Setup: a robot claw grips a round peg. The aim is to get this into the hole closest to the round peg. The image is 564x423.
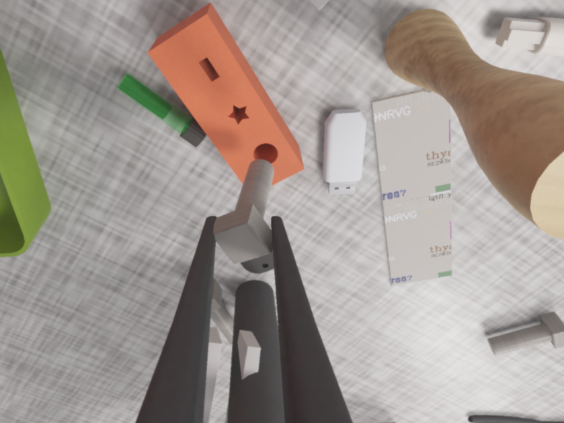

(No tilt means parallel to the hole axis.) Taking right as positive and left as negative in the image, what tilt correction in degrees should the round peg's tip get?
-11°
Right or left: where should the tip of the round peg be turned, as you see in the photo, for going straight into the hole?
left
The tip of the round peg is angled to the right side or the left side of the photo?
It is angled to the right side.
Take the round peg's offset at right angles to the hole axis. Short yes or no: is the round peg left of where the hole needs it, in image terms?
Yes
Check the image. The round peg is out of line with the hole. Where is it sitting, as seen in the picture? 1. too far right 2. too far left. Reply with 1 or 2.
2
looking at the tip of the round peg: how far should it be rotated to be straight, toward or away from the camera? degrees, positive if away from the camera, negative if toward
+2°
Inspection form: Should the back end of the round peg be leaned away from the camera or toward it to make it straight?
The back end should be leaned 2° toward the camera.
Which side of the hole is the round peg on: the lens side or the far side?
the lens side
